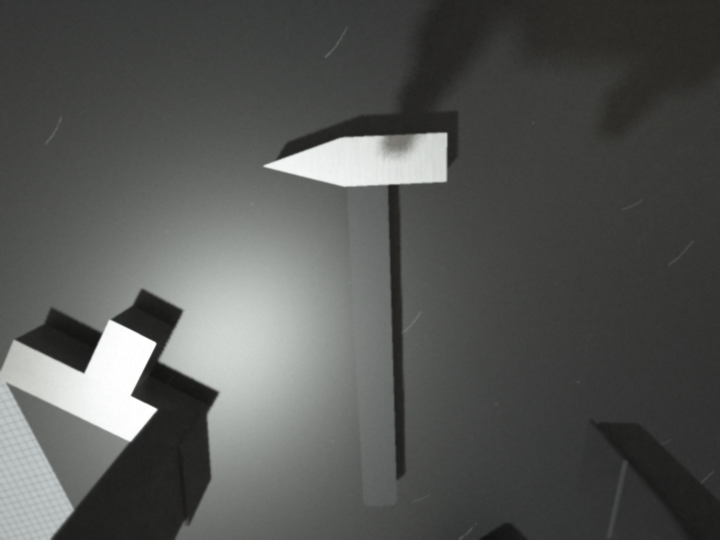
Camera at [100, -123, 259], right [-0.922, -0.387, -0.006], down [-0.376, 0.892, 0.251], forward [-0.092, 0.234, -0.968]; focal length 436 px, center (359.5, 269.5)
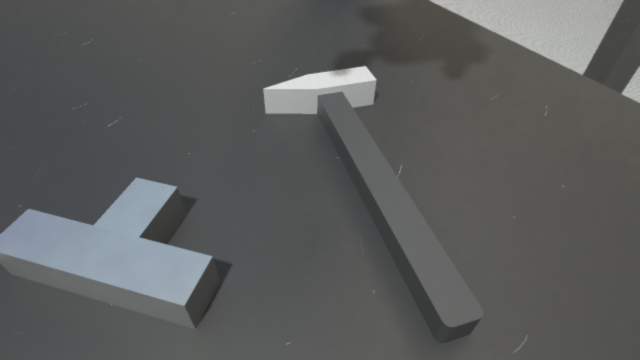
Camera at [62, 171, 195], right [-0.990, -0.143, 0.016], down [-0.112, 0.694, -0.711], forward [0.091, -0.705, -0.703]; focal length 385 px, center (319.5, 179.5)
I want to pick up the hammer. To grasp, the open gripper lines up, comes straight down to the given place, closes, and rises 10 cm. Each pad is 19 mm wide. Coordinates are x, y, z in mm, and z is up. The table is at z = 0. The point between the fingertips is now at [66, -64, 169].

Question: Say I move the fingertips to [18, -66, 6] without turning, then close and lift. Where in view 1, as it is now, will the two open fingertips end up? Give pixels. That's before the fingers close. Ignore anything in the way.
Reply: [377, 297] and [522, 301]

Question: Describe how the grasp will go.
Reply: A finger hits the hammer on the way in.

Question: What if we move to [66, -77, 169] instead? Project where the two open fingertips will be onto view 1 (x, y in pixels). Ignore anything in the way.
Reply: [228, 401] and [611, 412]

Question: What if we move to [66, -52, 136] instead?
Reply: [233, 407] and [511, 415]

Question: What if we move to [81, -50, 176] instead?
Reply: [118, 489] and [508, 500]

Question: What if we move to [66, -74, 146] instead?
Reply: [247, 364] and [559, 373]
